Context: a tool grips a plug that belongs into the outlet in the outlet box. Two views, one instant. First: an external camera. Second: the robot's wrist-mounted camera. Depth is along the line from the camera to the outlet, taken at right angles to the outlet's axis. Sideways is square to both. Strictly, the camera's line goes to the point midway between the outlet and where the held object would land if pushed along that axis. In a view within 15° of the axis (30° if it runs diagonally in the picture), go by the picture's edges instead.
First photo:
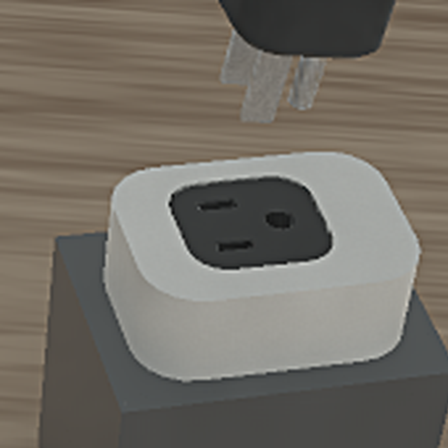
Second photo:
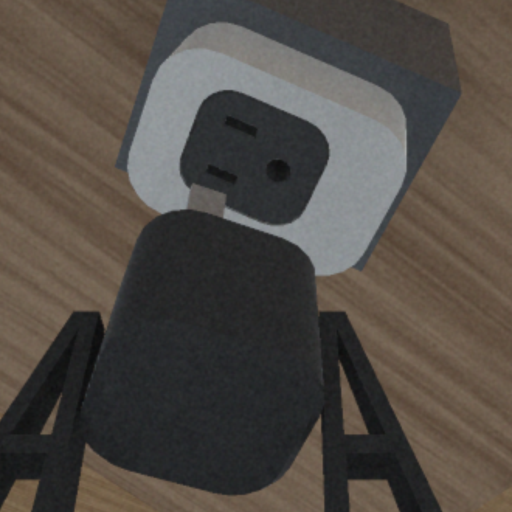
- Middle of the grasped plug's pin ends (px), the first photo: [270, 103]

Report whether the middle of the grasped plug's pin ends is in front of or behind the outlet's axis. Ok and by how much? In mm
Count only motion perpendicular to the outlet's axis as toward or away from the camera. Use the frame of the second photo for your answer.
0 mm
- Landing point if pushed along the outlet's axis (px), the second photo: [252, 161]
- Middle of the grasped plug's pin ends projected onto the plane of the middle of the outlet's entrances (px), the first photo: [251, 222]
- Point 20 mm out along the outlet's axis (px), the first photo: [264, 138]

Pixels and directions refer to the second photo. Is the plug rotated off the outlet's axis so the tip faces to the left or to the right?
Left

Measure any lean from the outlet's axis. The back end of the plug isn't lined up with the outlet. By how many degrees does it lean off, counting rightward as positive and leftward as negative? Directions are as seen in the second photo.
+9°
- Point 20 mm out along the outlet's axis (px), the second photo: [233, 205]

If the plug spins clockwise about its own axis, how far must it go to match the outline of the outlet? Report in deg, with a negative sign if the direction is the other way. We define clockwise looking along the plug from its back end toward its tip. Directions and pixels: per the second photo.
0
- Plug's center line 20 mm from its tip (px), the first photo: [299, 9]
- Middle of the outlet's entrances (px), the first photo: [250, 221]
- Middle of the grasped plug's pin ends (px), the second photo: [223, 228]
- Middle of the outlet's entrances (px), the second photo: [252, 160]
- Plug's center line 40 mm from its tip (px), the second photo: [203, 387]
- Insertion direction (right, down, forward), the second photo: [0.15, -0.46, 0.88]
